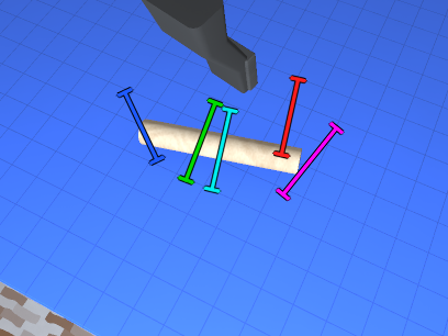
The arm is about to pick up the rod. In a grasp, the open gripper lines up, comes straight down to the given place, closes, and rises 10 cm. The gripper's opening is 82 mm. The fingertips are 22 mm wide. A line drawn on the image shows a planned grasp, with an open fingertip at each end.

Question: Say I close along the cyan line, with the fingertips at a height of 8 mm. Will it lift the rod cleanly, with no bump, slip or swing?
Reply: Yes
